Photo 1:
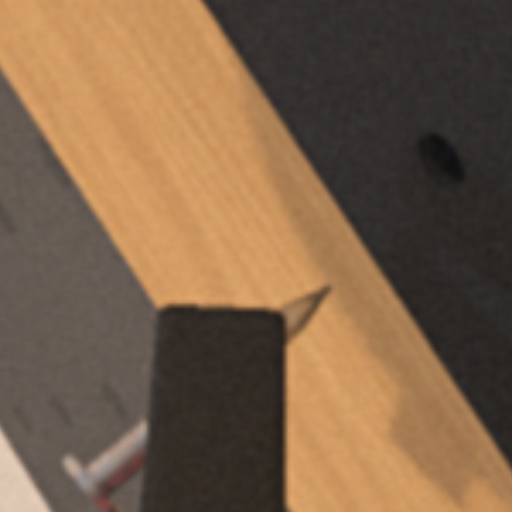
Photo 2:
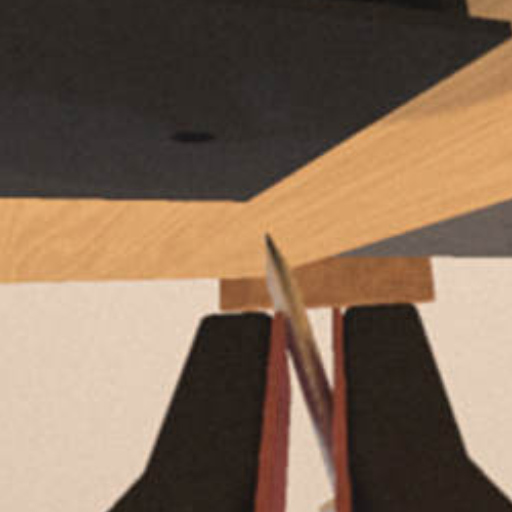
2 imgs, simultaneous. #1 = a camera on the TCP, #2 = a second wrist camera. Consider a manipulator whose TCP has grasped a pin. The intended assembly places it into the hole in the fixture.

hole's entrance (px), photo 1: (440, 161)
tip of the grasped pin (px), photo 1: (329, 286)
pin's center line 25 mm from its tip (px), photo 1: (121, 462)
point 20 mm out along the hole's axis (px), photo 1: (272, 267)
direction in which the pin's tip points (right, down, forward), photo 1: [0.76, -0.63, 0.14]
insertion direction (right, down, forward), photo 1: [0.77, -0.49, 0.40]
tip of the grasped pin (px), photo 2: (266, 233)
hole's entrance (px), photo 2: (193, 137)
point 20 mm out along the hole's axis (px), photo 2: (190, 307)
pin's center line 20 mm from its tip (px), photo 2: (323, 413)
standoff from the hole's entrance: 1.23 cm
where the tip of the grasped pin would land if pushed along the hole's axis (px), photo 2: (263, 132)
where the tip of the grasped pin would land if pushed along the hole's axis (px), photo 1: (424, 224)

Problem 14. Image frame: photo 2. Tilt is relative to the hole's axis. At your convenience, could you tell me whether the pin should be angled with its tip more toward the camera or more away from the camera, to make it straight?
Toward

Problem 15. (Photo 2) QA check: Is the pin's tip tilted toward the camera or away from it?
The tip is tilted 2° away from the camera.

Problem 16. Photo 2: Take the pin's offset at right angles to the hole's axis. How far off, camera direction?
1.6 mm too close to the camera.

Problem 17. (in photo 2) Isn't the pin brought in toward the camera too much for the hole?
Yes

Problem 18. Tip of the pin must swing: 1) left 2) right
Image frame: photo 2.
2

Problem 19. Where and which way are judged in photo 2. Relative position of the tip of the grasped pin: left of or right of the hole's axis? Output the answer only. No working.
right

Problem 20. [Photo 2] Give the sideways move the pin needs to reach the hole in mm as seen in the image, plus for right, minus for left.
-8.9 mm

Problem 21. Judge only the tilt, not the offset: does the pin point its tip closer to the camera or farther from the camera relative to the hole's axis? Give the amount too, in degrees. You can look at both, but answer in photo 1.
closer, 15 degrees
